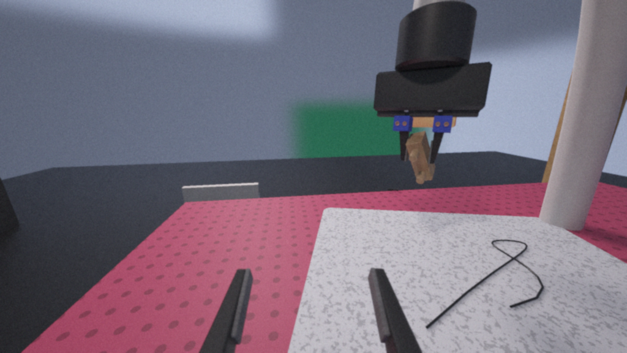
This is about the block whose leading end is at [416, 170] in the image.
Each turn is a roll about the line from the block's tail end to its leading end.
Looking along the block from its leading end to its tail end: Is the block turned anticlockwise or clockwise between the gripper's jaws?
anticlockwise
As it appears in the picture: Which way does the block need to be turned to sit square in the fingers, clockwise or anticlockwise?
clockwise
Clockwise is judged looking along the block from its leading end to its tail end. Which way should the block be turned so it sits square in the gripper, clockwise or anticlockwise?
clockwise
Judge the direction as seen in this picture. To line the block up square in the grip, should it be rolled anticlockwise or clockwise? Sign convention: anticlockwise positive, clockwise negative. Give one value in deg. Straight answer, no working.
-16
